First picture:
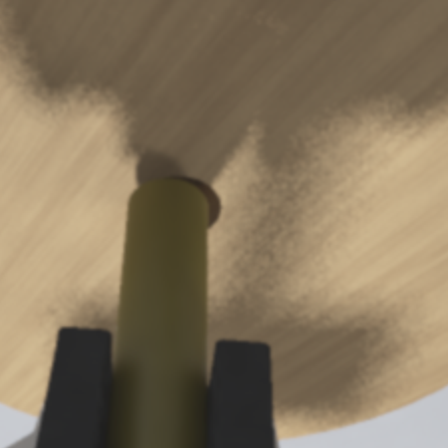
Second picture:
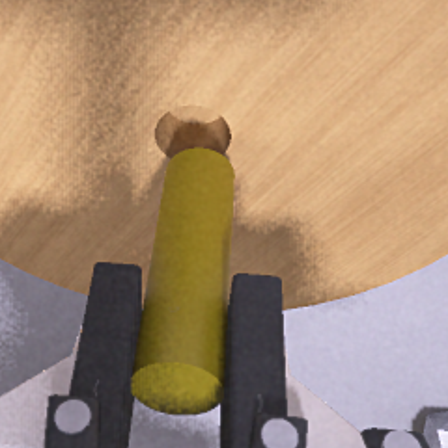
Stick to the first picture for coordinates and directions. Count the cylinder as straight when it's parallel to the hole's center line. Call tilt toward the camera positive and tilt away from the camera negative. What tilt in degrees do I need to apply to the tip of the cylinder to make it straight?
-2°
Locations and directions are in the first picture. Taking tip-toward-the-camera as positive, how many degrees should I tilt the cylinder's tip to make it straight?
-2 degrees
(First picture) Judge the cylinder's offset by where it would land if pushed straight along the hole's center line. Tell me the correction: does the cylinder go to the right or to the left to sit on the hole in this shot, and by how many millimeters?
To the right, 2.1 millimeters
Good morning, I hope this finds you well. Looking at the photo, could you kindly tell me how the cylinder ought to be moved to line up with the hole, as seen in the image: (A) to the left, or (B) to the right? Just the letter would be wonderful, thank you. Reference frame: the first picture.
B
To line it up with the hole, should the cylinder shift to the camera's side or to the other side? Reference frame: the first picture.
the other side
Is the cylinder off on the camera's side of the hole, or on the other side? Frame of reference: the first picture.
the camera's side
